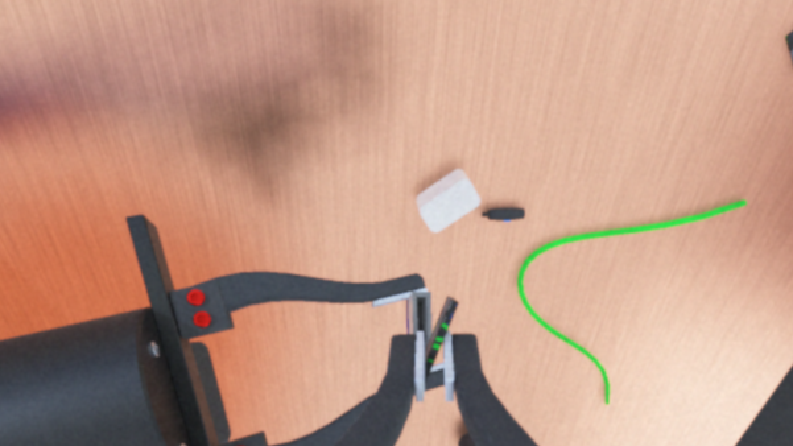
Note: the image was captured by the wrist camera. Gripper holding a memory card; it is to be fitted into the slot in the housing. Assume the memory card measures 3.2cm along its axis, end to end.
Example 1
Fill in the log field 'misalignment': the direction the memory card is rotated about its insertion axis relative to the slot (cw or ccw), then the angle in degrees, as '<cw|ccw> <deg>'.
cw 22.5

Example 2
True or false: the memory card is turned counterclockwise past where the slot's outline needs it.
False

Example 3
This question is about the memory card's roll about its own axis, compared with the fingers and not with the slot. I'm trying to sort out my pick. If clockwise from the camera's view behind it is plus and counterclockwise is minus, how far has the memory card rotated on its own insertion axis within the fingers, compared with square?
22.8°

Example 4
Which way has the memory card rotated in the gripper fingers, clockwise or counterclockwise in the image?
Clockwise

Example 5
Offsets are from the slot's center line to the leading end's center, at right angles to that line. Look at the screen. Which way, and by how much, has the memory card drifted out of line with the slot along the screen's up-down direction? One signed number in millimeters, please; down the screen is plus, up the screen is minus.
+2.6 mm

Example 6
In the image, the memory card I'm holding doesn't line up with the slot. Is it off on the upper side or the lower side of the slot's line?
lower

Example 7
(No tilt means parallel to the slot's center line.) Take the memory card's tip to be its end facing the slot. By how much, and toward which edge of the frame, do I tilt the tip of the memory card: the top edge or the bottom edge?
11.3° toward the bottom edge

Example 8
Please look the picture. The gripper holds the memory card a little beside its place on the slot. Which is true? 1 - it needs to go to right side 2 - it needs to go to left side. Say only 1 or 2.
2

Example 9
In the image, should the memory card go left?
Yes

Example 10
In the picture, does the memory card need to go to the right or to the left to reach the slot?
It needs to go to the left.

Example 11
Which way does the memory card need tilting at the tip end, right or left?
Left

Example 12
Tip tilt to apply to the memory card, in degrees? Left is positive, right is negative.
+8.9°

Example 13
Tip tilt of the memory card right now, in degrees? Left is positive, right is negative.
-8.9°
